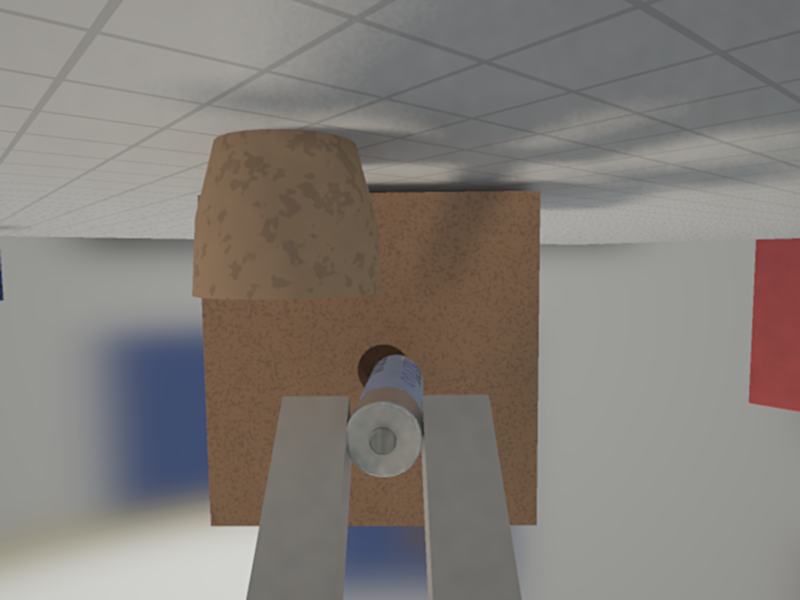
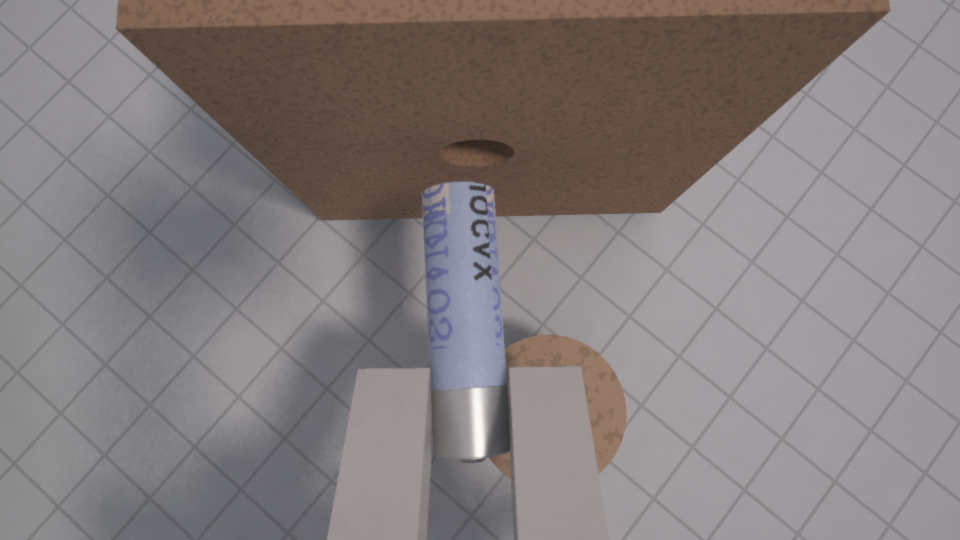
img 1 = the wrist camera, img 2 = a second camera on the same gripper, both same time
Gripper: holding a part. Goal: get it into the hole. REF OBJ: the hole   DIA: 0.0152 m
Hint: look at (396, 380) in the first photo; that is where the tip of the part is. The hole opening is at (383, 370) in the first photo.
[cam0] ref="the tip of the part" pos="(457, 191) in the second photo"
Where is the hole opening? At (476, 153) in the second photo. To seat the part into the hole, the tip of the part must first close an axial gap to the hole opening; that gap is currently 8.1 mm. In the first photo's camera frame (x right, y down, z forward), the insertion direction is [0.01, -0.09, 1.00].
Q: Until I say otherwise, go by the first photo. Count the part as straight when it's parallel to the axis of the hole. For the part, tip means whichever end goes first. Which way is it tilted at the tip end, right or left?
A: right

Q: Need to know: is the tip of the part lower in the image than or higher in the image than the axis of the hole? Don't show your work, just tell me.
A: Lower

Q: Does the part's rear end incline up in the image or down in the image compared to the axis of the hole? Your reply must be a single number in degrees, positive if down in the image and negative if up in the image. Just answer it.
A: 0

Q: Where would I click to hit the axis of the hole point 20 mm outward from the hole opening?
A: (380, 386)

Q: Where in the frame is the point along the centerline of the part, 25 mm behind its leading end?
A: (391, 404)

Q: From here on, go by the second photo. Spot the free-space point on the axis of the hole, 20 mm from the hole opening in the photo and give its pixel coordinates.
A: (478, 251)

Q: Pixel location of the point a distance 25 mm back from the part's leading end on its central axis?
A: (464, 317)

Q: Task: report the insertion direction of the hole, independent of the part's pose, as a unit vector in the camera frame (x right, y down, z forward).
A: [-0.02, -0.99, 0.16]

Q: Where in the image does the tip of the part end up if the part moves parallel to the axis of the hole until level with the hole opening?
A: (457, 152)

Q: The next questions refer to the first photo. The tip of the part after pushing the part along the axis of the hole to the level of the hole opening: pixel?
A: (397, 374)
